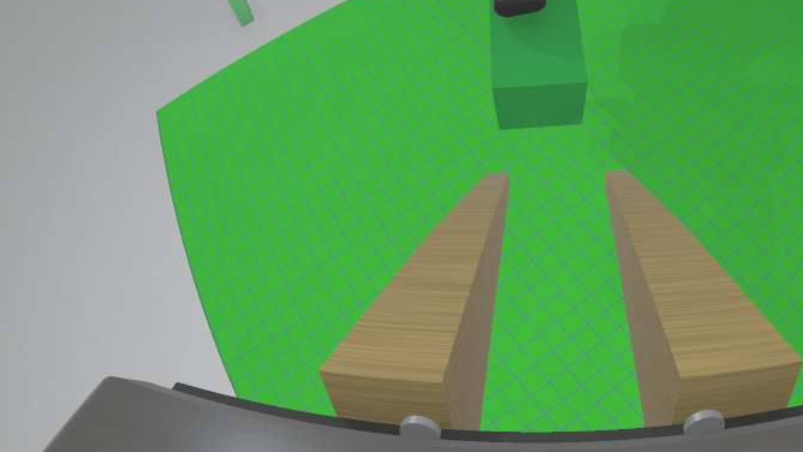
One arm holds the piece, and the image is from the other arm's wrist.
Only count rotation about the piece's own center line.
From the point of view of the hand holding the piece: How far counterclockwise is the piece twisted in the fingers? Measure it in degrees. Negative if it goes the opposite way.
11

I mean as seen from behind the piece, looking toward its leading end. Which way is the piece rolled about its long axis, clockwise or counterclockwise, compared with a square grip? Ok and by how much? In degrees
11 degrees counterclockwise

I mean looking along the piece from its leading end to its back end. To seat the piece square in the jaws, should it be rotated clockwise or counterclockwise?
counterclockwise

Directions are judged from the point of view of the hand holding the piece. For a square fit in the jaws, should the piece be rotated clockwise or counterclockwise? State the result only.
clockwise
